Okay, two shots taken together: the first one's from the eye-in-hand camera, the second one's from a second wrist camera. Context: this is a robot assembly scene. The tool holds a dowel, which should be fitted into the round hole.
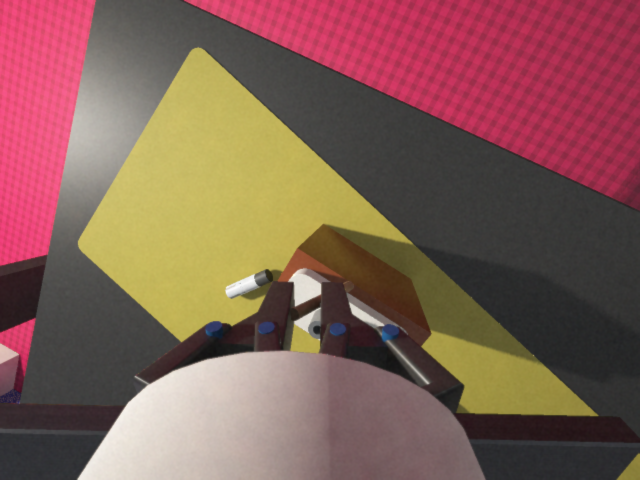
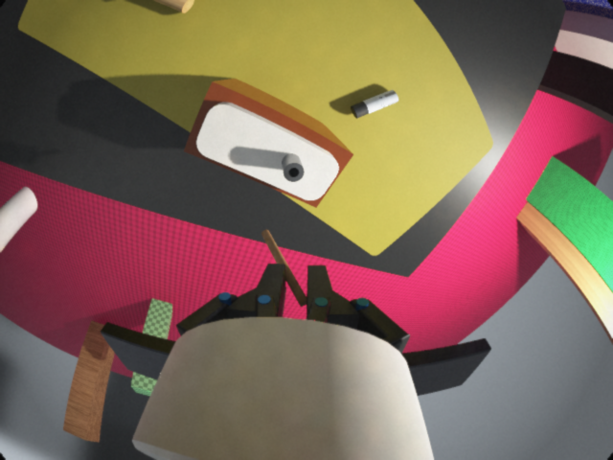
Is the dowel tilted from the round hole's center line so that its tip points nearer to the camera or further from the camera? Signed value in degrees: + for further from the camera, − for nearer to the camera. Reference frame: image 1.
2

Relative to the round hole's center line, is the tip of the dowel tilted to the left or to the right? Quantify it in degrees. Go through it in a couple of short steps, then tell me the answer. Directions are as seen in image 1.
Tip at (349, 285)
30 mm back along its center line: (320, 300)
If it were straight, that would be at (343, 313)
The difference has a component of 26.2 px to the left
At about 2.52 px/mm, that's 26.2 / 2.52 = 10.4 mm
Its tail end leans asin(10.4 / 30) = 20° that way, so its tip points to the right
=> 20° right

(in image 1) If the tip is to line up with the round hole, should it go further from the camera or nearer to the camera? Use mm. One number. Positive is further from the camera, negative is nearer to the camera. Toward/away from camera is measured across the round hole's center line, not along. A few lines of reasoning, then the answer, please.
Image 1: tip at (349, 285), round hole at (317, 330)
Image 2: tip at (265, 232), round hole at (293, 172)
Let g be the gap along the axis, d the offset away from image 1's camera, and s the offset to the right in image 1
s ≈ 9.2 mm
In image 1 it looks -25.2 mm out along the axis: 0.53 g + 0.85 d - 0.04 s = -25.2
In image 2 it looks 28.4 mm out along the axis: 0.41 g - 0.81 d - 0.41 s = 28.4
Solving: g = 9.3 mm, d = -35.0 mm
=> 35.0

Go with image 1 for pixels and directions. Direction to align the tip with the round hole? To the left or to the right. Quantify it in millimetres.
9.2 mm left
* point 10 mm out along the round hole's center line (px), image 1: (314, 339)
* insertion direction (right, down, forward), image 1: [0.18, -0.21, 0.96]
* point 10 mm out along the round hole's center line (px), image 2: (295, 180)
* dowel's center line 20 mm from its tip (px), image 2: (278, 258)
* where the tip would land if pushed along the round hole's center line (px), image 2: (265, 223)
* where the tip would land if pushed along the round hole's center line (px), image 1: (350, 279)

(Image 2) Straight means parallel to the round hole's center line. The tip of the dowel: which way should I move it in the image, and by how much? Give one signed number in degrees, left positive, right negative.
-19°

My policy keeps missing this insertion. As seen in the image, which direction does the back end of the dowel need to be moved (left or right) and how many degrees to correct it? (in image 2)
Left, 19 degrees
